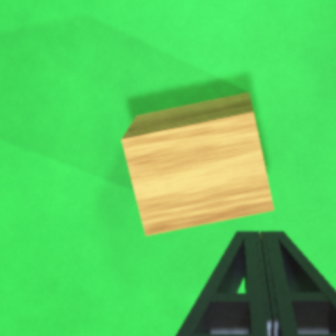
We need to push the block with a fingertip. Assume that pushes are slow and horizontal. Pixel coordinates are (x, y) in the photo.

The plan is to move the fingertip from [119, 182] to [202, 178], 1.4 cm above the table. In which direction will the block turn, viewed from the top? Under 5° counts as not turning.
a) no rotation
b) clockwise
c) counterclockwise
c
